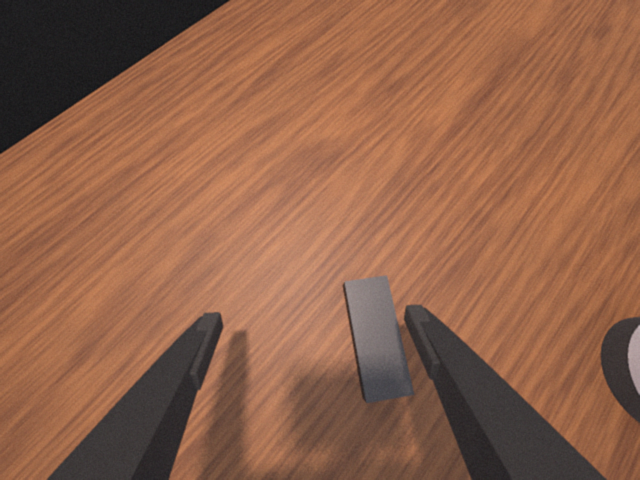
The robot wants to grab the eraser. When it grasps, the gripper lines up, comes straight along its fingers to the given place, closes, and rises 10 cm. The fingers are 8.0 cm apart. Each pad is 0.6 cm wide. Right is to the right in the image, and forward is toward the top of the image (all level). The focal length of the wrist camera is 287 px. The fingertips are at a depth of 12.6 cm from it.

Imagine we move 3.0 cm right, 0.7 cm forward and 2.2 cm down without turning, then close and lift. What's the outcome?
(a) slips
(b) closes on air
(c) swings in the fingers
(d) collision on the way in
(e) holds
b

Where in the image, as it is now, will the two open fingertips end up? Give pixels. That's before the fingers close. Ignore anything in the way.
(295, 307) and (448, 302)

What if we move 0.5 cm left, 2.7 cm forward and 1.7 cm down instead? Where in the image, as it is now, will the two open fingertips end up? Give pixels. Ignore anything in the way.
(229, 267) and (381, 261)

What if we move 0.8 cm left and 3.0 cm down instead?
(224, 322) and (373, 316)

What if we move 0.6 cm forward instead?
(224, 304) and (402, 297)

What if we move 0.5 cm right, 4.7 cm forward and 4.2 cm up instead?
(215, 174) and (441, 169)

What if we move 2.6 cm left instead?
(163, 319) and (346, 312)

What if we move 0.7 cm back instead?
(220, 336) and (405, 329)
